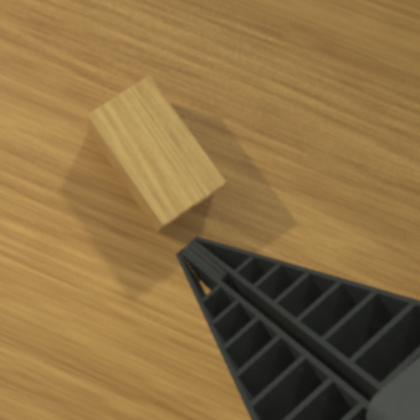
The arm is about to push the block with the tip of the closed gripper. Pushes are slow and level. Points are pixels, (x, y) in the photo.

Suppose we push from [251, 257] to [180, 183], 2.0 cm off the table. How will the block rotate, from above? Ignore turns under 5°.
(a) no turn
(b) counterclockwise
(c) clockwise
a
